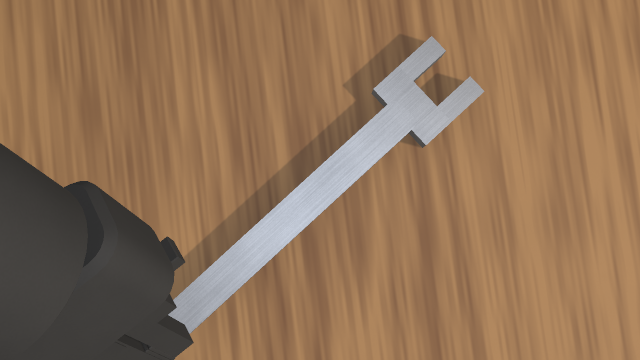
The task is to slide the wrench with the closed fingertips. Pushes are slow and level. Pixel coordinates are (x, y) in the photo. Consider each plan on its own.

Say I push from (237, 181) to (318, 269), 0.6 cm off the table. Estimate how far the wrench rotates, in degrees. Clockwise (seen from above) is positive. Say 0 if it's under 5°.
-24

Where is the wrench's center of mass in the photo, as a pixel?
(318, 192)

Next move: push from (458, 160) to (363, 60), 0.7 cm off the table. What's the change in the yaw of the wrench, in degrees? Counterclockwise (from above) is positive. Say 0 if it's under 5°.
29

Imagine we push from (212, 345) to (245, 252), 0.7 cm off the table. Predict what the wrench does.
It slides, and turns clockwise by about 10° (seen from above).

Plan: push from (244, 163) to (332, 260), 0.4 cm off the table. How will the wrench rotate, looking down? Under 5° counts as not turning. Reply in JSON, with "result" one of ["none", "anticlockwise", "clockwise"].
{"result": "anticlockwise"}
